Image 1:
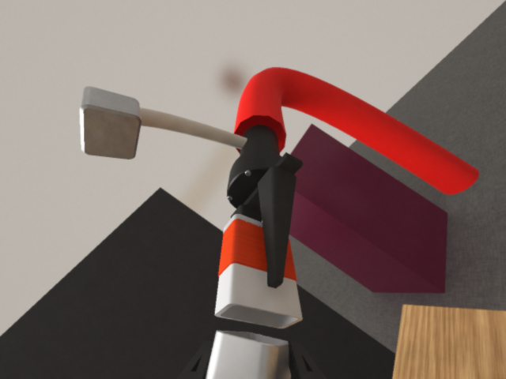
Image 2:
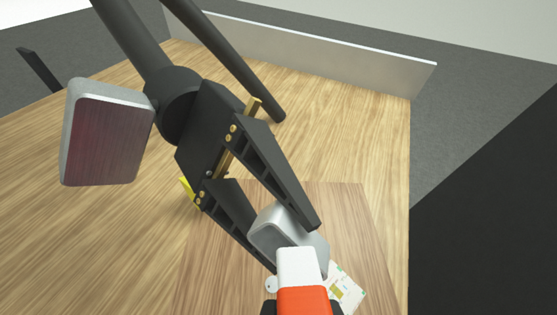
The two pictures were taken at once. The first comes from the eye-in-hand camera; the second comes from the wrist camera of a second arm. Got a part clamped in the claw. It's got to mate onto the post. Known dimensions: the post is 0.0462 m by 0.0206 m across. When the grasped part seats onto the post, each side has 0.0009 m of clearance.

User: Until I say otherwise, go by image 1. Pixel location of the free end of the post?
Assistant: [259, 317]
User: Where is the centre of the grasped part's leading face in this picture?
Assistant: [259, 337]
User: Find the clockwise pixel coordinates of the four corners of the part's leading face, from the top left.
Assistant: [211, 330], [249, 331], [294, 342], [276, 346]
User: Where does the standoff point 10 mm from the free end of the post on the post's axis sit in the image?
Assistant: [260, 339]
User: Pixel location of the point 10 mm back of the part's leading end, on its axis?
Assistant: [256, 363]
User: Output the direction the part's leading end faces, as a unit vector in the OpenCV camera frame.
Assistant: [0.18, -0.83, 0.53]
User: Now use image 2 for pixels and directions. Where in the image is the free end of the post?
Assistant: [295, 275]
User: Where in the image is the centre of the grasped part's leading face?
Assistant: [286, 256]
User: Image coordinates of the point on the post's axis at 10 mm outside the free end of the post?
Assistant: [293, 260]
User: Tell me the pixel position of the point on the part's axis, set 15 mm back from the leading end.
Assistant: [292, 238]
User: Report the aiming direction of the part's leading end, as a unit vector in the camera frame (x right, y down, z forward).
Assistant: [-0.29, 0.43, -0.85]
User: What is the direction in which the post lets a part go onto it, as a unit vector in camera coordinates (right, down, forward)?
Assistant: [0.05, 0.43, -0.90]
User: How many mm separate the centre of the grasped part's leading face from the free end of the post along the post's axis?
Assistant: 10.3 mm
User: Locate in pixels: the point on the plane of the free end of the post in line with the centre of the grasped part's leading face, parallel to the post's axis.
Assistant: [287, 272]
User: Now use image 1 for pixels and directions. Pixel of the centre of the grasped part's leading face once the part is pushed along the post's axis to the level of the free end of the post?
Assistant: [258, 313]
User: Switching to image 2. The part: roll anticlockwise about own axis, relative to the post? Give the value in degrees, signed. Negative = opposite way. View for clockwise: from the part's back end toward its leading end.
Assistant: -44.4
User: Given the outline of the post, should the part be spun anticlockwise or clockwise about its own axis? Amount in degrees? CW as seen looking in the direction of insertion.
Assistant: 44.4 degrees anticlockwise
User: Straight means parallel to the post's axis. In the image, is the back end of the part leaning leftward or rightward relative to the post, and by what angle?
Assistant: Rightward, 19.9°
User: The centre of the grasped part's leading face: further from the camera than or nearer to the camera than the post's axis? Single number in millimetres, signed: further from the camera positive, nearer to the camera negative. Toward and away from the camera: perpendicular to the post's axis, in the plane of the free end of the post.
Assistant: -3.5
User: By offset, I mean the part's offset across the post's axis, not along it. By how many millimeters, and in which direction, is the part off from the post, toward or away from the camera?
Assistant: 3.5 mm toward the camera
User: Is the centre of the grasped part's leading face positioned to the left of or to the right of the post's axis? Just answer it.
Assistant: left
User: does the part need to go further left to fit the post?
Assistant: no
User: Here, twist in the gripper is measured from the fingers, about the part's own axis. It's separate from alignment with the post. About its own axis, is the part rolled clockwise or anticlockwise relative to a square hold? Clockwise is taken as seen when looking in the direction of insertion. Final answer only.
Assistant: anticlockwise
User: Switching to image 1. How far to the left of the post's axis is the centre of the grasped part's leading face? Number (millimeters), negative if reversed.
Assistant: 0.4
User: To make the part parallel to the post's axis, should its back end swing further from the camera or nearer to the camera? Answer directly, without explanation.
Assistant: nearer
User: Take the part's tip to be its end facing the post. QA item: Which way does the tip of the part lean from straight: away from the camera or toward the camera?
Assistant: The tip leans 16.5° toward the camera.
